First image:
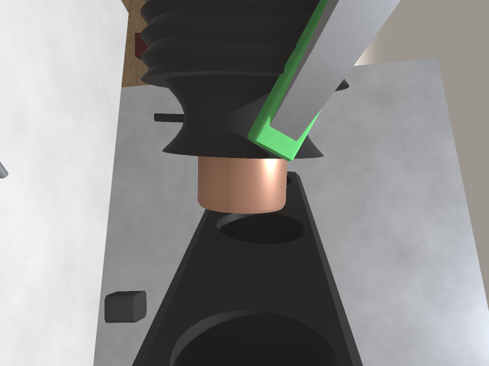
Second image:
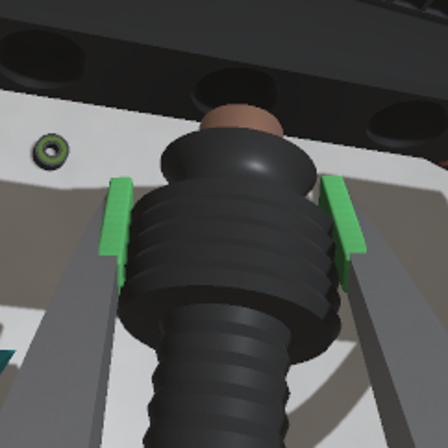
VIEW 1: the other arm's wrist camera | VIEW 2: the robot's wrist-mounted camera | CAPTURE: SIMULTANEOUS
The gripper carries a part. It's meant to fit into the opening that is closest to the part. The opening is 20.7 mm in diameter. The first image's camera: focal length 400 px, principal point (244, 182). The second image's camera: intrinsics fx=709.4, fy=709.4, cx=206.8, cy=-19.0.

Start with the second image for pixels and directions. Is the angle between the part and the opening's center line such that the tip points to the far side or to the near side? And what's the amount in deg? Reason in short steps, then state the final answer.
If it were straight, the part would be seen about 57° from end-on
It's seen about 56° from end-on
Its rear end leans 57 - 56 = 1° to the near side, so its tip points to the far side
Final answer: far side, 1 degree
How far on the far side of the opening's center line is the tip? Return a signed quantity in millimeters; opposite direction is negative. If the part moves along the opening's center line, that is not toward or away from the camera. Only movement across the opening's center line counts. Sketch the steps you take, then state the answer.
The second image: tip at (241, 128), opening at (235, 94)
The first image: tip at (241, 204), opening at (260, 225)
Let g be the gap along the axis, d the offset away from the second image's camera, and s the offset to the right in the second image
s ≈ 0.8 mm
In the second image it looks 7.7 mm out along the axis: 0.81 g + 0.59 d = 7.7
In the first image it looks -4.6 mm across the axis (right is positive): -0.93 d + 0.37 s = -4.6
Solving: g = 5.7 mm, d = 5.3 mm
Final answer: 5.3
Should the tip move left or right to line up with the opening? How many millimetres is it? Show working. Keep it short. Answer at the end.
Tip at (241, 128), opening at (235, 94)
Gap along the axis ≈ 5.7 mm
Pushed straight in, it lands at (240, 107)
Its miss has a component of 3.5 px right
Scale that way ≈ 4.23 px/mm
Offset = 3.5 / 4.23 = 0.8 mm
Final answer: left, 0.8 mm
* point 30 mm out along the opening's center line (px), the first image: (269, 94)
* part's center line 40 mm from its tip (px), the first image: (247, 17)
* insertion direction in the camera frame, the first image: [-0.05, 0.97, 0.26]
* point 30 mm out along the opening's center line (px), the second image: (242, 215)
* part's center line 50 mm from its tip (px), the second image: (222, 357)
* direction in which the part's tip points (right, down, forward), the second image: [0.10, -0.69, 0.71]
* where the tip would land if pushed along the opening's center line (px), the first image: (240, 228)
